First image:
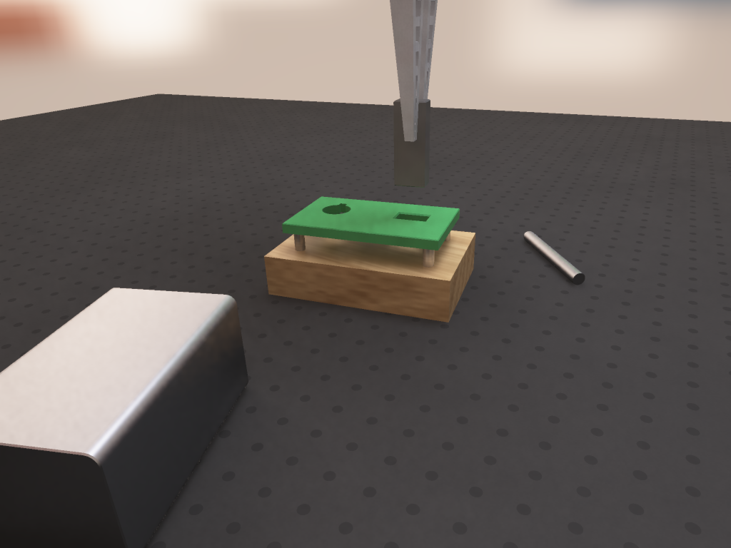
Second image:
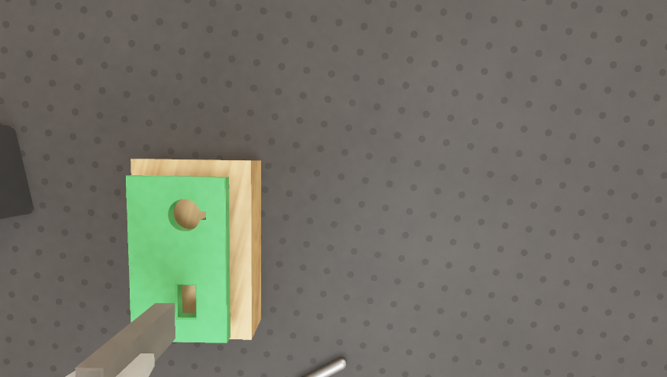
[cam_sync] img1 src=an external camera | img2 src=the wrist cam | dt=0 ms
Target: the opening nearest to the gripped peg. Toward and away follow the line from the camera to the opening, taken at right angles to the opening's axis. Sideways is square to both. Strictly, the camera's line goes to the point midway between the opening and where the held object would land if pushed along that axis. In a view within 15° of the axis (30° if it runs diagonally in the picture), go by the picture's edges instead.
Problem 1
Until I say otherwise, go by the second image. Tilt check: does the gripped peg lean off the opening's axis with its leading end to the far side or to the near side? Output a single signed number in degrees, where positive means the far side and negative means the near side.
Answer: -0.1
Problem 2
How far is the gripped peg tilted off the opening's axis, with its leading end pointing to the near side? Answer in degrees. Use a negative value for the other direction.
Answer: +0.1
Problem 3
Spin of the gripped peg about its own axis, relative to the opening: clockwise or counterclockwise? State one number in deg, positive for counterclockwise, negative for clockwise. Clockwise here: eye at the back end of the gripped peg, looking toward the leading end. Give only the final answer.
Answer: 0.0
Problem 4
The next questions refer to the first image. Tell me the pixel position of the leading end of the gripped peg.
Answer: [411, 184]
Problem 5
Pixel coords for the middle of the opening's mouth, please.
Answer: [412, 216]
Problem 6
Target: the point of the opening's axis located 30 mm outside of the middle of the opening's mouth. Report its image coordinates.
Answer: [412, 153]
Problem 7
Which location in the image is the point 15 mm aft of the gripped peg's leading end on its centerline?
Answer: [411, 152]
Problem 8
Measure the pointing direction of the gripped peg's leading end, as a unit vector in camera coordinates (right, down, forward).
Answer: [0.03, 0.90, 0.43]
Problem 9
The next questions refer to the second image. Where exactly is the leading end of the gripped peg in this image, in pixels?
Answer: [166, 320]
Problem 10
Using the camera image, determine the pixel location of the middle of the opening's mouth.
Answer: [186, 302]
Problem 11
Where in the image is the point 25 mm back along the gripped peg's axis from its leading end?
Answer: [121, 363]
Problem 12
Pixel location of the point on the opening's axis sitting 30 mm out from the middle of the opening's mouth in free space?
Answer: [143, 342]
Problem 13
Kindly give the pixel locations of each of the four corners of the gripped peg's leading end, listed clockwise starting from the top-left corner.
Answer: [157, 303], [174, 303], [174, 336], [157, 336]
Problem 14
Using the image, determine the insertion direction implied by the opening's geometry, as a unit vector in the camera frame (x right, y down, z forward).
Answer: [0.00, -0.07, 1.00]
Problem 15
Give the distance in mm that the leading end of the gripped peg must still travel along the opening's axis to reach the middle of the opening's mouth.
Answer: 15.6 mm
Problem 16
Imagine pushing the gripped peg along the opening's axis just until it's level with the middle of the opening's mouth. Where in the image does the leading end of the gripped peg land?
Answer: [185, 301]
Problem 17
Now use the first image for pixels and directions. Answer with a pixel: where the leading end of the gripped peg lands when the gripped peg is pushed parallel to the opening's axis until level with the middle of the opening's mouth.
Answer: [411, 216]
